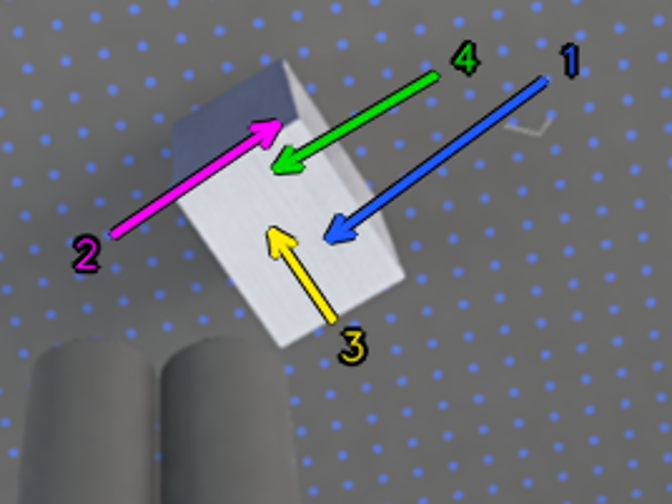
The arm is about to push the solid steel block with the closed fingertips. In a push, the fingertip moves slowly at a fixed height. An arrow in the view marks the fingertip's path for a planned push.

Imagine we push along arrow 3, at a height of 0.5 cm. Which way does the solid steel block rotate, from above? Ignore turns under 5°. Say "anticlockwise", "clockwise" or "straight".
clockwise
